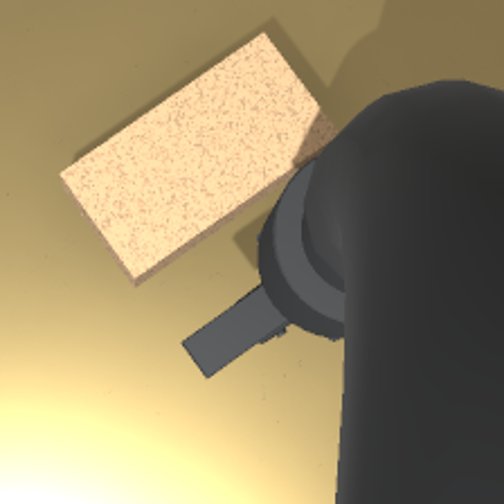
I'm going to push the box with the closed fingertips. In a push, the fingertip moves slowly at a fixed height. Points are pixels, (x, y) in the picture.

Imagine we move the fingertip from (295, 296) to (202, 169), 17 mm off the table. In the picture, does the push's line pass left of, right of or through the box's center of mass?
Through it

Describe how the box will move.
It slides along with almost no turn.
